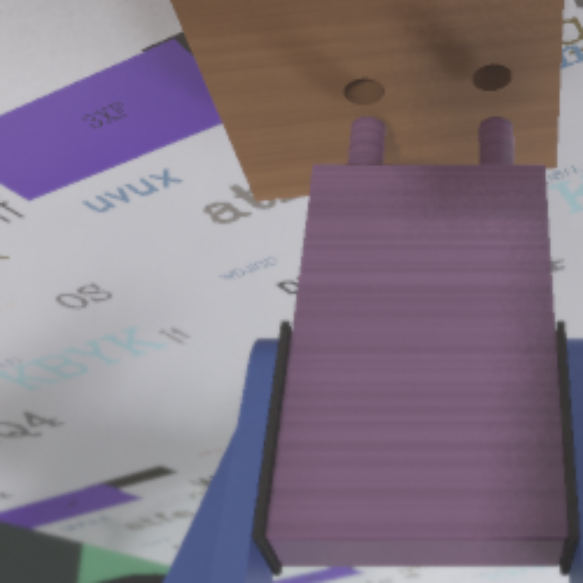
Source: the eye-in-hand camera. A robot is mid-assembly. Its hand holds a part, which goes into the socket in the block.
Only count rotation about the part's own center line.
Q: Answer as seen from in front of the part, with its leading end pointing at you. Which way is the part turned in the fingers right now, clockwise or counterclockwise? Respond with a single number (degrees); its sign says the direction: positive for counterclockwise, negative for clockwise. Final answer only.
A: 0
